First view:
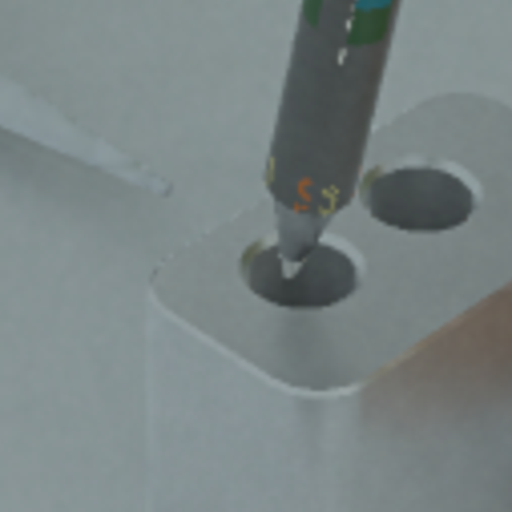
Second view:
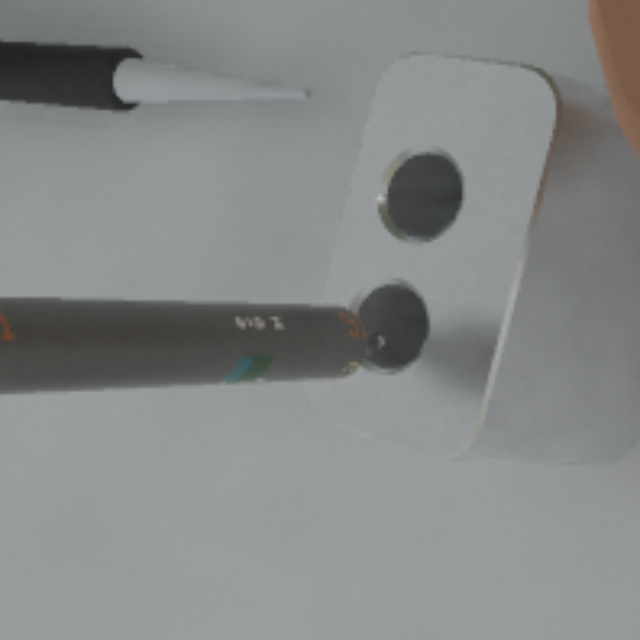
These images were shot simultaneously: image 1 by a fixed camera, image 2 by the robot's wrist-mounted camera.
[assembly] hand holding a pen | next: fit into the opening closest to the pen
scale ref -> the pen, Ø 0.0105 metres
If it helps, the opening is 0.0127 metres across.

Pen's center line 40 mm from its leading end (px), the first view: (345, 29)
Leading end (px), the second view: (381, 341)
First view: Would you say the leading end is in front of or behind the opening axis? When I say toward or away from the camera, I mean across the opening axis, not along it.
In front
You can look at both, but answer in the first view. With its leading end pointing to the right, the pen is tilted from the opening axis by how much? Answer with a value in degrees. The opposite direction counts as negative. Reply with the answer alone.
-8
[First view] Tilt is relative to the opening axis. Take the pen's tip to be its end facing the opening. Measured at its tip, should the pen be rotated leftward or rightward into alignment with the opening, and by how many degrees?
Rightward, 8°
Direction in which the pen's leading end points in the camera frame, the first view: [-0.14, 0.70, 0.70]
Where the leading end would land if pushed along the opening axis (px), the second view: (382, 341)
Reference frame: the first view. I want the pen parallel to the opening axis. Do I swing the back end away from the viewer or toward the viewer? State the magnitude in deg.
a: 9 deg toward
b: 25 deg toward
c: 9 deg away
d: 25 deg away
c
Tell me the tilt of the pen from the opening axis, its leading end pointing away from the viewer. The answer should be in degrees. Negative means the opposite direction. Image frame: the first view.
9
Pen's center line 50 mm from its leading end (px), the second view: (210, 343)
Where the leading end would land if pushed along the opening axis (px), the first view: (288, 277)
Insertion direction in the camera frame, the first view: [-0.01, 0.81, 0.58]
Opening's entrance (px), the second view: (386, 326)
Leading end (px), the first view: (288, 275)
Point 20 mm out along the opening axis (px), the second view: (301, 316)
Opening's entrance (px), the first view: (302, 268)
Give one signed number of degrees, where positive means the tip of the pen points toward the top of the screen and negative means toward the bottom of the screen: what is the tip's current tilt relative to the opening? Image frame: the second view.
3
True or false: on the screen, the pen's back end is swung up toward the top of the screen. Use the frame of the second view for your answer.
False
